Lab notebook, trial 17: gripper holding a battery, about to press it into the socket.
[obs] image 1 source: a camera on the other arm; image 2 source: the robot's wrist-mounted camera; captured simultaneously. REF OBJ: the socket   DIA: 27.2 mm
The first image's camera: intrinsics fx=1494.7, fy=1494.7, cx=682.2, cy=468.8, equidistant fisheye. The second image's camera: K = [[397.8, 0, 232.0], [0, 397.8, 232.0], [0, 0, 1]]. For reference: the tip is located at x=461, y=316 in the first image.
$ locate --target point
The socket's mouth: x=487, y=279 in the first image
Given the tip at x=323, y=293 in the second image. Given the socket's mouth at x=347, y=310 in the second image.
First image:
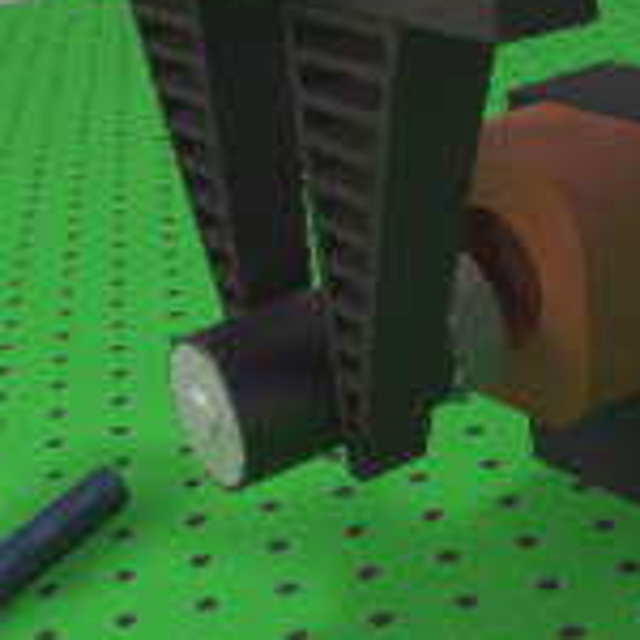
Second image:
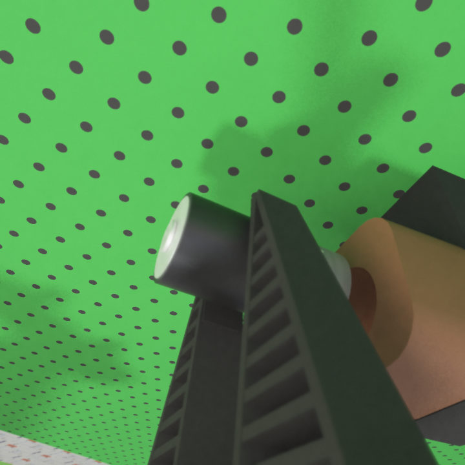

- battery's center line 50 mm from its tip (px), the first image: x=204, y=415
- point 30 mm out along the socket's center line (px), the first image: x=351, y=338
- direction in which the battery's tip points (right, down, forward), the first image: [0.72, -0.36, 0.59]
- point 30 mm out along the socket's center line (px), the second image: x=256, y=283
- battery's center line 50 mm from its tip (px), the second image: x=170, y=236
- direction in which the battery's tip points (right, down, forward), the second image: [0.89, 0.35, 0.30]
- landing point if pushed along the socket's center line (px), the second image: x=343, y=300
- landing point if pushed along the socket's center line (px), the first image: x=492, y=302
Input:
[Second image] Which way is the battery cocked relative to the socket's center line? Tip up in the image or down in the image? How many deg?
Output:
down, 3°
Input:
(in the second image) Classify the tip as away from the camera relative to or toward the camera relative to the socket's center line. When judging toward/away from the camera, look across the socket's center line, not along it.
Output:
away
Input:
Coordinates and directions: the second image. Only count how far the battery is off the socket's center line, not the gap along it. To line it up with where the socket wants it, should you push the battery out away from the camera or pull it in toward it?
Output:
Pull in
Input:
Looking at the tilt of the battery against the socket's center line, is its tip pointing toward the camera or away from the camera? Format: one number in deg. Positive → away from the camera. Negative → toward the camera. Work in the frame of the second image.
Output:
4
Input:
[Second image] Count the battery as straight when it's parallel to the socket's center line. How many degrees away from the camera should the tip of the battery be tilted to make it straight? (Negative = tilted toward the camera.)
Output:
-4°
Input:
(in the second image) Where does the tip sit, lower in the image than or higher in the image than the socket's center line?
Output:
higher
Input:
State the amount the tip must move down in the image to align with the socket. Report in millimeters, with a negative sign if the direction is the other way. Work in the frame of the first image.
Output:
-4
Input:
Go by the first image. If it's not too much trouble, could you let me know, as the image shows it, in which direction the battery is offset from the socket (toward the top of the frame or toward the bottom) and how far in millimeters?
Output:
Toward the bottom of the frame, 4 mm
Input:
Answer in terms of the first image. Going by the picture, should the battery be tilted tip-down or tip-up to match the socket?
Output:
tip-up
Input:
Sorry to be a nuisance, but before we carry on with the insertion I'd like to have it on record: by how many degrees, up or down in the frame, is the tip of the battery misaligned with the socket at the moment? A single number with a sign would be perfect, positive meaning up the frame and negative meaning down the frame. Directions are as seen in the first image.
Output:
-3°
